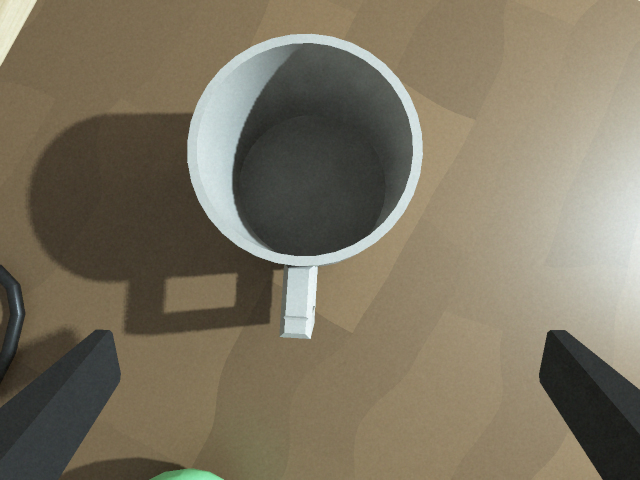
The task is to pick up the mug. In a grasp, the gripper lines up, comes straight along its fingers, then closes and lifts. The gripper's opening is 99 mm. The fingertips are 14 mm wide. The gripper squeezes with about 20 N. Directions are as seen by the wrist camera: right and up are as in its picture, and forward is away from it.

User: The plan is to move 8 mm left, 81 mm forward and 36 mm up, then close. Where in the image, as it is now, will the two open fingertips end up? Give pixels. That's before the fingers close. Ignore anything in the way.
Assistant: [185, 218] and [426, 217]

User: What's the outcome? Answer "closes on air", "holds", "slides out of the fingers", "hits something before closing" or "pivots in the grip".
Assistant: holds

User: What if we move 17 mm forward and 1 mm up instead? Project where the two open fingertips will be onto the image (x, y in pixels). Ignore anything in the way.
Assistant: [144, 333] and [511, 333]

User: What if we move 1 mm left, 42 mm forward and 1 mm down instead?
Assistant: [170, 324] and [476, 323]

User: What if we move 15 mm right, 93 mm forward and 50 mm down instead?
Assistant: [246, 414] and [473, 415]

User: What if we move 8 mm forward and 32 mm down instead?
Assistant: [130, 472] and [527, 474]

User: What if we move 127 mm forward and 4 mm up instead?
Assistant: [227, 284] and [421, 284]

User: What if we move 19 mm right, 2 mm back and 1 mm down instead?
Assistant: [194, 358] and [629, 359]
